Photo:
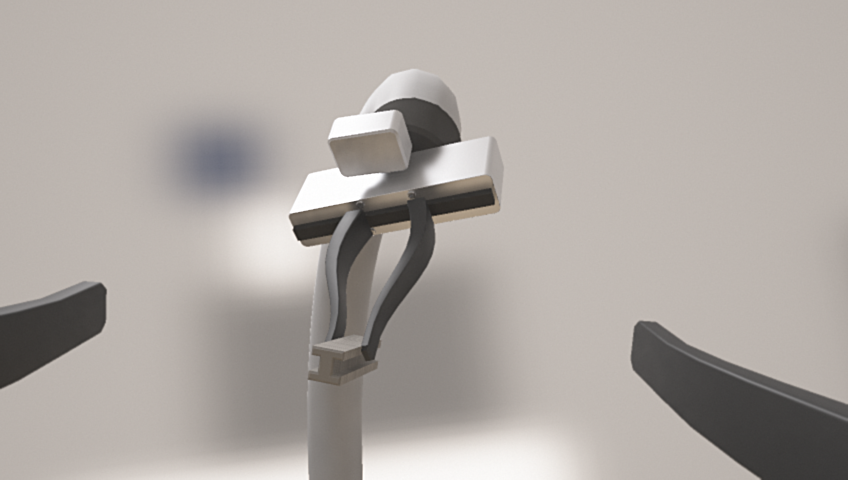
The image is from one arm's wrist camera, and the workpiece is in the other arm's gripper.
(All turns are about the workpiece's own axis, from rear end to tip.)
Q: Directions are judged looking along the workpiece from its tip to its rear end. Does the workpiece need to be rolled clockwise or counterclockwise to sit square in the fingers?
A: counterclockwise
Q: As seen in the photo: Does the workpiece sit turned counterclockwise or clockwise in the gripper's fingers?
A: clockwise
